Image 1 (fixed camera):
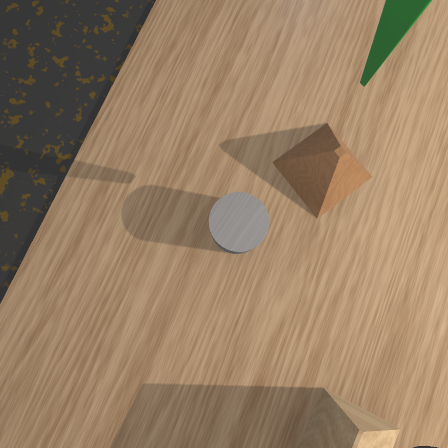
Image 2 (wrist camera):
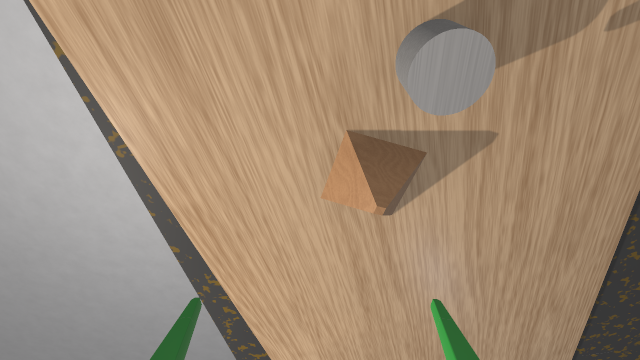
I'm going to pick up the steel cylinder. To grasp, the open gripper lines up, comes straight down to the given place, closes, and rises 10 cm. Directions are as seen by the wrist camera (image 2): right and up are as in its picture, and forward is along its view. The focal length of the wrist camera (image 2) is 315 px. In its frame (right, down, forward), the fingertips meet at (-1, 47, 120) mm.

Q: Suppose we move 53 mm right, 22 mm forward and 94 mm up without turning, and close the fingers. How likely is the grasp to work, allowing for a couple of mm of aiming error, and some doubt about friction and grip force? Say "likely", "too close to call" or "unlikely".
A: likely

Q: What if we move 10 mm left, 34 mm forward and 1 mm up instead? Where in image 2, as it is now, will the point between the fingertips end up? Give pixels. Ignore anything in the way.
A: (296, 272)

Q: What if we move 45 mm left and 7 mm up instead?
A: (199, 284)

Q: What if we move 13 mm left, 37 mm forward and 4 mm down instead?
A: (292, 281)

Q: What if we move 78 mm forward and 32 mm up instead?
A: (317, 203)

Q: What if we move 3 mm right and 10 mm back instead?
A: (324, 313)

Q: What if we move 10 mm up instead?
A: (316, 275)

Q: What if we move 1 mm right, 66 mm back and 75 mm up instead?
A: (315, 13)

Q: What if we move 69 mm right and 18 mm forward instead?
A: (473, 286)
